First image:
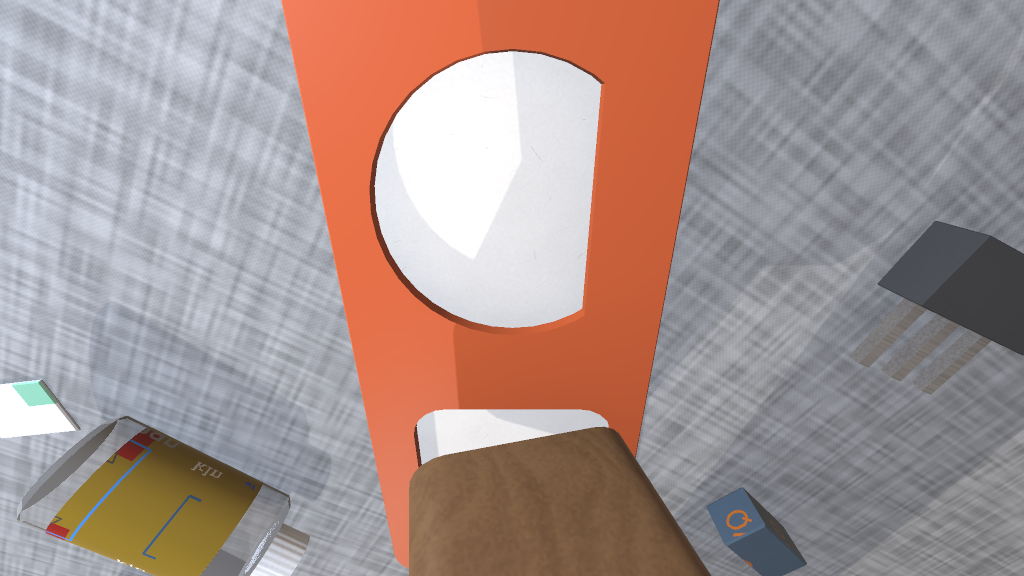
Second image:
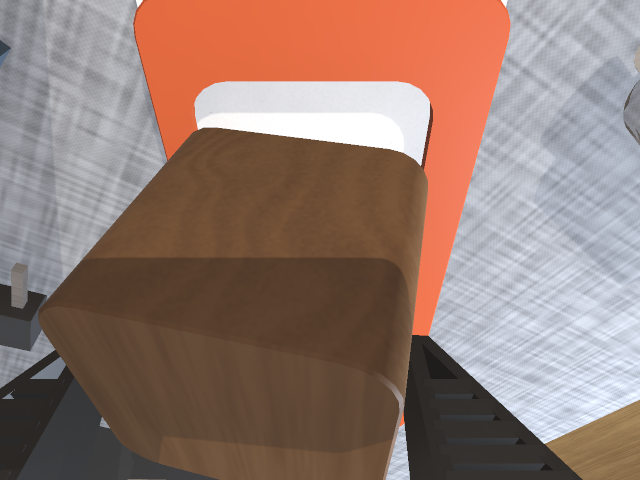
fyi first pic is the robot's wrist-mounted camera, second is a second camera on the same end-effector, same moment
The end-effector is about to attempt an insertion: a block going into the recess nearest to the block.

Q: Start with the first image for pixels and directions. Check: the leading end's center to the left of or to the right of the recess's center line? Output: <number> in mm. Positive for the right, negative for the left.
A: 2
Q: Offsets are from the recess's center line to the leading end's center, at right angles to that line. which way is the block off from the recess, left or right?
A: right
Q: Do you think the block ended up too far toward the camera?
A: Yes
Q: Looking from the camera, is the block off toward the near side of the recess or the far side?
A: Near side
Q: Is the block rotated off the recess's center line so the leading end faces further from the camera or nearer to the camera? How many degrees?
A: 0°
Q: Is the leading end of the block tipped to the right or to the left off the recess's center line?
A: left
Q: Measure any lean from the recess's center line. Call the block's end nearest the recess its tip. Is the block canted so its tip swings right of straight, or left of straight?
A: Left
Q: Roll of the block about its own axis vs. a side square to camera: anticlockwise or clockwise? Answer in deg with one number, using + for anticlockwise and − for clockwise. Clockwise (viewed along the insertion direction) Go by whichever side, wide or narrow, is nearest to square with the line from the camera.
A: -11
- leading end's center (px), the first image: (521, 515)
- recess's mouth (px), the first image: (512, 480)
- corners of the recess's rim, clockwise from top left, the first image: (410, 409), (614, 409), (596, 539), (428, 539)
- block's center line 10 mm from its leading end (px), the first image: (531, 551)
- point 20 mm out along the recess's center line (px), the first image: (512, 546)
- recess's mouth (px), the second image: (313, 186)
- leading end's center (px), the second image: (303, 235)
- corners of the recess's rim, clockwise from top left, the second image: (183, 81), (440, 81), (407, 262), (221, 262)
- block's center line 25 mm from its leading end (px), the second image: (272, 313)
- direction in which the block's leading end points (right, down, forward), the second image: [0.23, -0.66, 0.71]
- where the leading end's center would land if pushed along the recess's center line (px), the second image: (304, 199)
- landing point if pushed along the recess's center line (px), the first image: (520, 470)
